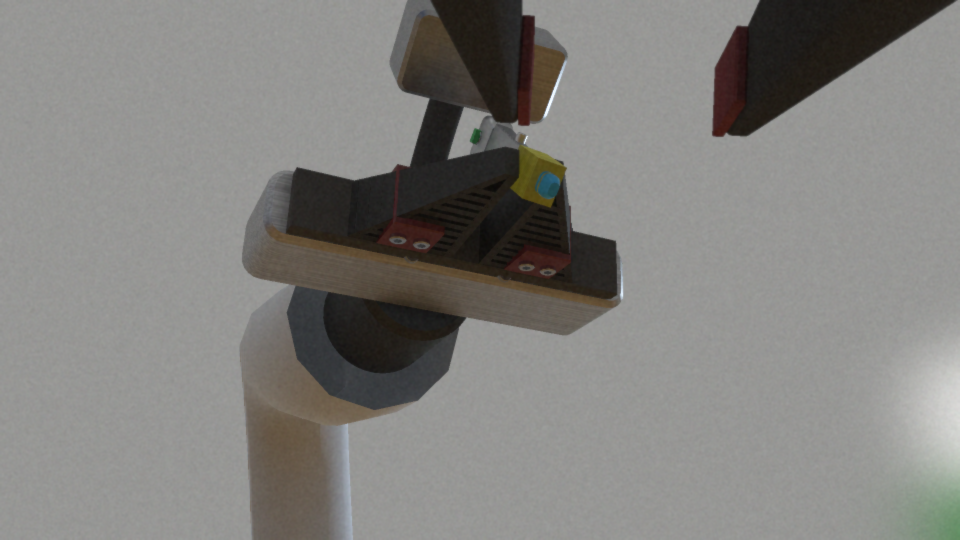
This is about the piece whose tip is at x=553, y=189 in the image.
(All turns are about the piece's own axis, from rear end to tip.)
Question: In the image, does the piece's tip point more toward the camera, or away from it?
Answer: toward
